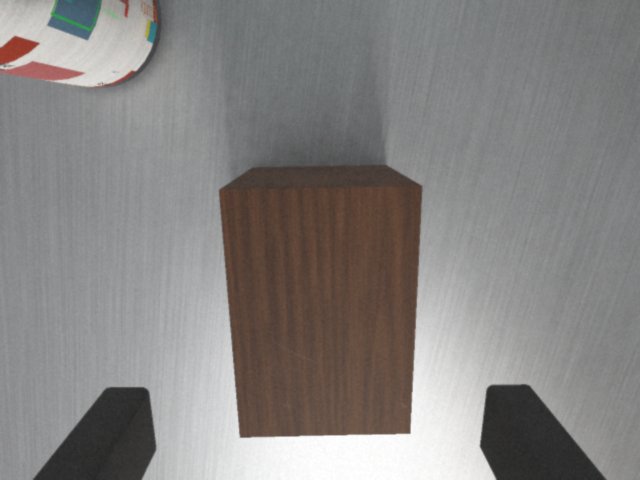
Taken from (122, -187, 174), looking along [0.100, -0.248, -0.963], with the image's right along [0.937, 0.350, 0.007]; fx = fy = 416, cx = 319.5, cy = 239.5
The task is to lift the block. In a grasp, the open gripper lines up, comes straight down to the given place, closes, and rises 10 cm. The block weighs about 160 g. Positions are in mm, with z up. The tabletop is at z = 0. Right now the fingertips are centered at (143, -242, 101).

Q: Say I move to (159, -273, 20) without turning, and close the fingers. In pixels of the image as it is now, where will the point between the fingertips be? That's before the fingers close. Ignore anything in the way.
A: (328, 357)

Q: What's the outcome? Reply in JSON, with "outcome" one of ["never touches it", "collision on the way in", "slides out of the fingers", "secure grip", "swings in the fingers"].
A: {"outcome": "secure grip"}
